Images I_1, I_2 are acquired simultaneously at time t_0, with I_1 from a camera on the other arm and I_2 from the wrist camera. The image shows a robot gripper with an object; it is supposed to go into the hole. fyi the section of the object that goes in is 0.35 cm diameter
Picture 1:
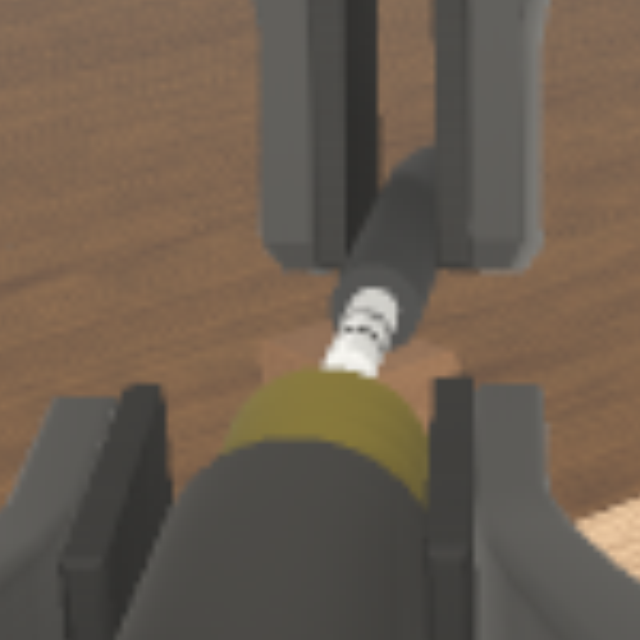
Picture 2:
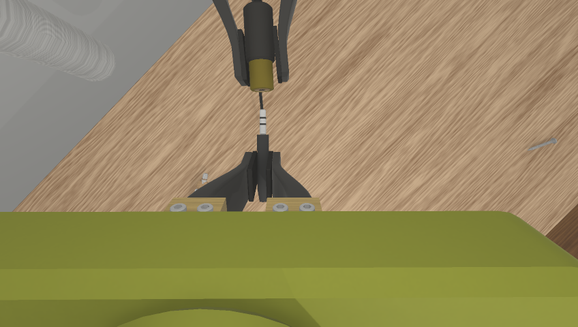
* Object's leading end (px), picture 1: (346, 376)
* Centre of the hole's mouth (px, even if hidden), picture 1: (329, 464)
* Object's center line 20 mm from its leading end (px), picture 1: (386, 283)
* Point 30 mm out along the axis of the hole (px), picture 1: (372, 312)
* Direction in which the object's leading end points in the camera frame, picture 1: [-0.08, 0.36, -0.93]
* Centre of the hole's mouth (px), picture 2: (262, 90)
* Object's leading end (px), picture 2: (262, 109)
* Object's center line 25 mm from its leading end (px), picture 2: (263, 154)
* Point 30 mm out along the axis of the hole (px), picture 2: (264, 143)
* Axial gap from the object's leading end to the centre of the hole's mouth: 11 mm
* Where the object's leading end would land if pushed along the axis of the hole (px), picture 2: (261, 89)
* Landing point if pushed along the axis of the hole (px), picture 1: (328, 436)

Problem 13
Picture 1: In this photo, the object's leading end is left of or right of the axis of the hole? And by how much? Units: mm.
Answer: 1 mm left

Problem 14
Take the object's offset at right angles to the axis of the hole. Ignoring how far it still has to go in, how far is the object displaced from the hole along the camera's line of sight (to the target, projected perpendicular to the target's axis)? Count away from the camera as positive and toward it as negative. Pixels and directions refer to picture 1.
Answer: -2 mm

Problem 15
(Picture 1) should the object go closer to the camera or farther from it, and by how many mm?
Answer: farther from the camera, 2 mm

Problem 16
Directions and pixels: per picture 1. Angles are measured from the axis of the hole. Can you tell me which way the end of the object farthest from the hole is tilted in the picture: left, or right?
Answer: Right

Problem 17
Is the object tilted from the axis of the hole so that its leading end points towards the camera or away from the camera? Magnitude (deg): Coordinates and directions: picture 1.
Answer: 1° away

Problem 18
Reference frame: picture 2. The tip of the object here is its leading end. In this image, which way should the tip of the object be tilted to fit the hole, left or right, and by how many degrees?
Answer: Left, 3 degrees
